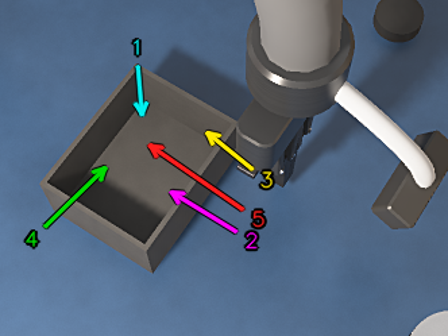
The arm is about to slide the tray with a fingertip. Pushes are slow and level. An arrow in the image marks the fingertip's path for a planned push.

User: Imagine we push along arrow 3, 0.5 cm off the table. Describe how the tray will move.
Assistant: It slides, and turns counterclockwise by about 20° (seen from above).
